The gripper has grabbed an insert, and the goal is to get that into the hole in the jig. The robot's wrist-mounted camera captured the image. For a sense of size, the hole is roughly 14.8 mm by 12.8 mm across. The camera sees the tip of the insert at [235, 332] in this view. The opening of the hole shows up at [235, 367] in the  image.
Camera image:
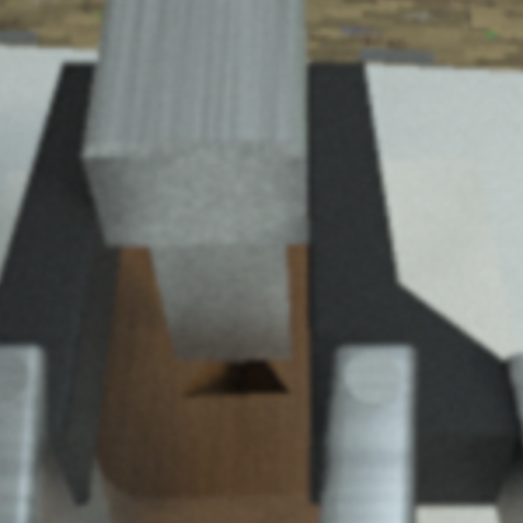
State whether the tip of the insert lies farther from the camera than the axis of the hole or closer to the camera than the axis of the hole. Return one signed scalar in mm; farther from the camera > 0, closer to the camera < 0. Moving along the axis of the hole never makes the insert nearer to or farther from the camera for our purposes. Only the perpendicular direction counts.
-3.6

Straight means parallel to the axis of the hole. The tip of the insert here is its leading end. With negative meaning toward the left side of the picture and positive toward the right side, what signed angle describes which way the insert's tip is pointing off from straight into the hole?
+2°

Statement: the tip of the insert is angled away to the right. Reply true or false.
true

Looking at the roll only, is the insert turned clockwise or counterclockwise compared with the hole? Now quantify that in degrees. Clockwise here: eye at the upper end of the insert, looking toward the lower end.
2 degrees clockwise

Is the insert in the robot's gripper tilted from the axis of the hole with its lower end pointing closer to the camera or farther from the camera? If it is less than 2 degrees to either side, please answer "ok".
farther

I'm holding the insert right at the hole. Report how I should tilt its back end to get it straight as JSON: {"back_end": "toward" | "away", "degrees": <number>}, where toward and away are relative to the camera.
{"back_end": "away", "degrees": 9}

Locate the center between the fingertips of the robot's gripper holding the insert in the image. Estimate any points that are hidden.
[217, 108]

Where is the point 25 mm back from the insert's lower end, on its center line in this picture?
[221, 228]

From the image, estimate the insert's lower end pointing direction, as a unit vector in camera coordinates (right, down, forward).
[0.02, 0.65, 0.76]

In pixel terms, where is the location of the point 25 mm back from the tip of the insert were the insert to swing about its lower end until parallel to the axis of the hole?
[226, 199]

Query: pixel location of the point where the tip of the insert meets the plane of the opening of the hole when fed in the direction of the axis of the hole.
[239, 390]

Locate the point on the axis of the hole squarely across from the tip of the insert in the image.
[231, 309]
